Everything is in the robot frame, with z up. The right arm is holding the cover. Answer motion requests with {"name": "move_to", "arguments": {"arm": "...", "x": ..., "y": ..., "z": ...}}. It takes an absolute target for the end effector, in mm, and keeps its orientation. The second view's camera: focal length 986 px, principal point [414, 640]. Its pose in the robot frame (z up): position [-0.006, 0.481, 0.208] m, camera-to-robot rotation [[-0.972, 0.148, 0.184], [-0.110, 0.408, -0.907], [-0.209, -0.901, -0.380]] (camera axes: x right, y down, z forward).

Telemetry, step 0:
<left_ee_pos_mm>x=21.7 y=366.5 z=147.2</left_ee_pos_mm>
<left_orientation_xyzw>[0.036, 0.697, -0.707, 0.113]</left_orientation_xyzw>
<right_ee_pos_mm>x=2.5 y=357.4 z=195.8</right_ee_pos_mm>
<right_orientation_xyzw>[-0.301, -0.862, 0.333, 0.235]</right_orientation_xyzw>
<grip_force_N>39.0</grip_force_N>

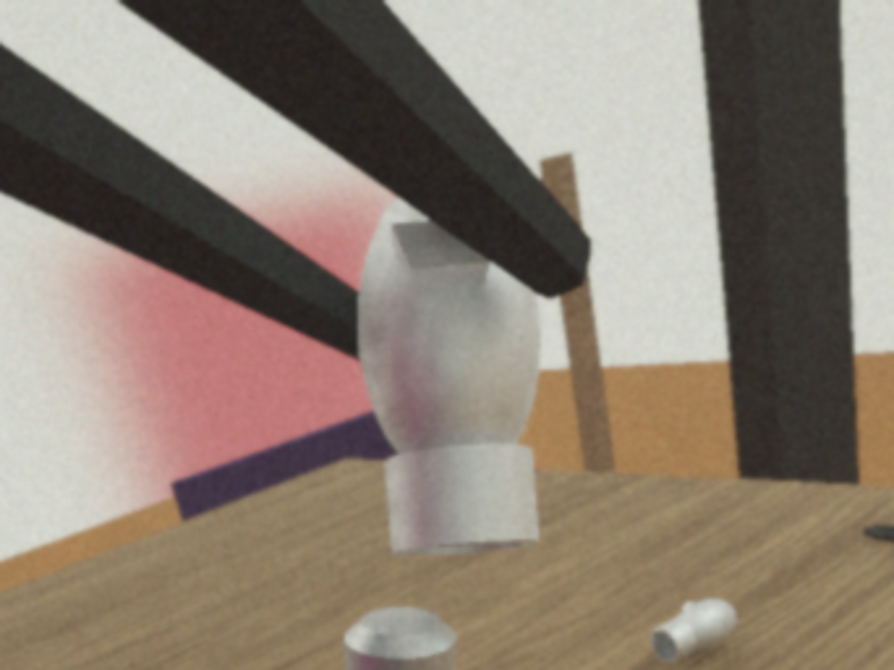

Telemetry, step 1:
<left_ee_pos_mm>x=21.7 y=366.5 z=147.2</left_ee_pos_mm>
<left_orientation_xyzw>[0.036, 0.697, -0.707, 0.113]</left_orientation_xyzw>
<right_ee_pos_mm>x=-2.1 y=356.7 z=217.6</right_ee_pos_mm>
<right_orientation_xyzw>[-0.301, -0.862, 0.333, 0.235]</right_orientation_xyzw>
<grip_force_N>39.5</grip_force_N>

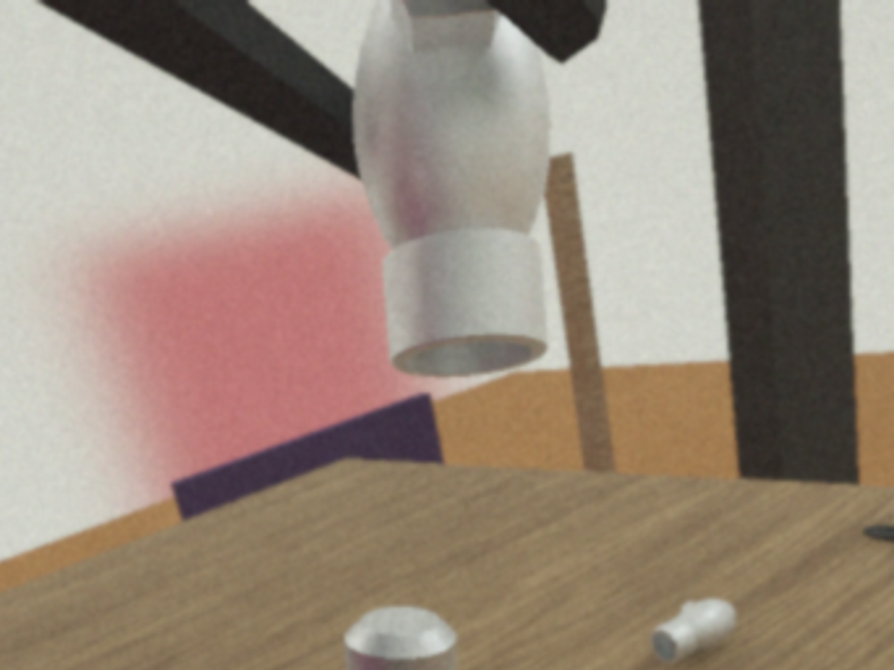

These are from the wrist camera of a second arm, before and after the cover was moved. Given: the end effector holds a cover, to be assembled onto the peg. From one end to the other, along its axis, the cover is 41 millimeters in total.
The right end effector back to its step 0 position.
{"name": "move_to", "arguments": {"arm": "right", "x": 2.5, "y": 357.4, "z": 195.8}}
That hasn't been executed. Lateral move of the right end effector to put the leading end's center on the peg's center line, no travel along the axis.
{"name": "move_to", "arguments": {"arm": "right", "x": 4.9, "y": 363.2, "z": 219.3}}
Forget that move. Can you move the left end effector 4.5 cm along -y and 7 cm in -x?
{"name": "move_to", "arguments": {"arm": "left", "x": -48.3, "y": 321.5, "z": 147.2}}
